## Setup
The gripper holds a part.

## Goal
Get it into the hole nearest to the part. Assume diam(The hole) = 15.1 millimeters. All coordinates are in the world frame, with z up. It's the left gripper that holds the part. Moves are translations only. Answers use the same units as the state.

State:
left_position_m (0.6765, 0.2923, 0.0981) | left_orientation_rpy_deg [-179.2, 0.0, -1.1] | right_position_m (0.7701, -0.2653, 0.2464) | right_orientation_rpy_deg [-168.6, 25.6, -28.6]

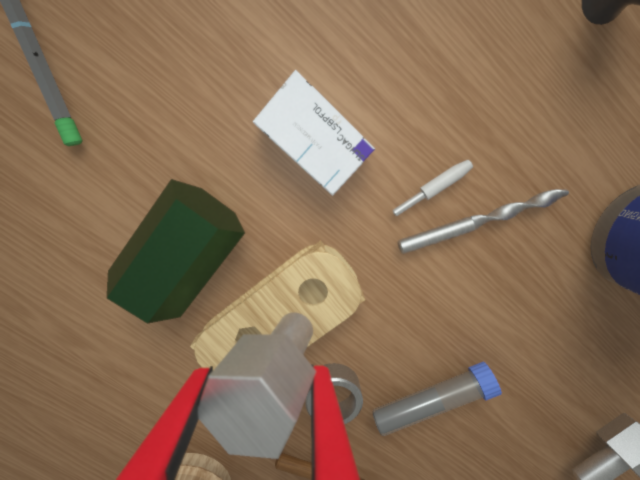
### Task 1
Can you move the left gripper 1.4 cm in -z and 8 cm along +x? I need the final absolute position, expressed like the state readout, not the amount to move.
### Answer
(0.7565, 0.2923, 0.0841)
